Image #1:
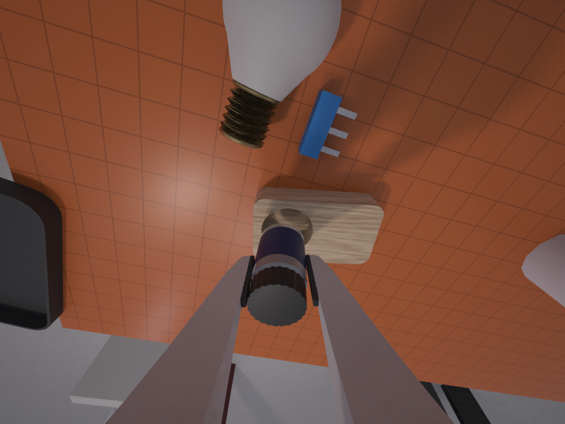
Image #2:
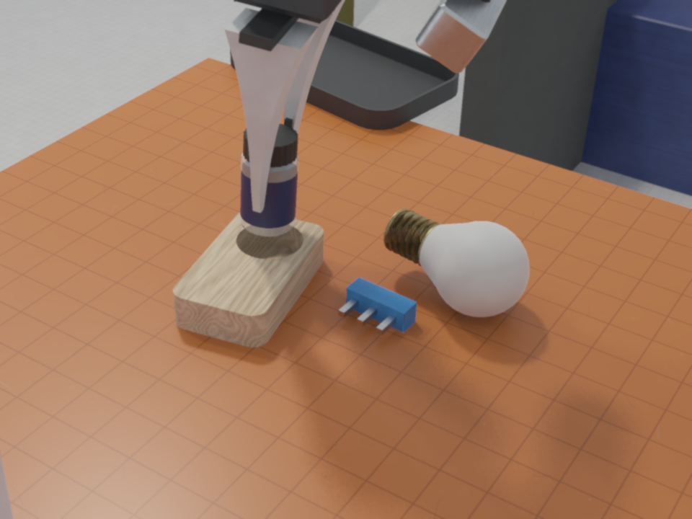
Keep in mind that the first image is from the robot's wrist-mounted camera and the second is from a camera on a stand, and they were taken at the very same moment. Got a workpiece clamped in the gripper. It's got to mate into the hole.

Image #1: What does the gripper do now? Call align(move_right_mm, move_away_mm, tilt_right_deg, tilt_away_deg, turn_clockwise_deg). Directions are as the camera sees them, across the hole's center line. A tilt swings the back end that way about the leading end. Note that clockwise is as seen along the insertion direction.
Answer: align(3.6, -2.4, 3, 2, 0)
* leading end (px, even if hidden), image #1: (282, 240)
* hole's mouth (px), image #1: (287, 231)
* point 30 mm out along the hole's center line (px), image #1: (288, 259)
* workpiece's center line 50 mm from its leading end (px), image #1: (277, 298)
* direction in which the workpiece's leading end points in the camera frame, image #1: [0.05, -0.46, 0.89]
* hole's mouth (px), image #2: (269, 239)
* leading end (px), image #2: (267, 223)
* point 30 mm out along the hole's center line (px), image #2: (268, 193)
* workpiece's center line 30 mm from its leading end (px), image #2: (269, 176)
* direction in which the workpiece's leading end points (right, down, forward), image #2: [-0.07, 0.84, 0.54]
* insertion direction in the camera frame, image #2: [-0.02, 0.82, 0.58]
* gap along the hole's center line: 8 mm
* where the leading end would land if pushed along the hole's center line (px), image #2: (267, 235)
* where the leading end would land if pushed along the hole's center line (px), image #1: (282, 234)
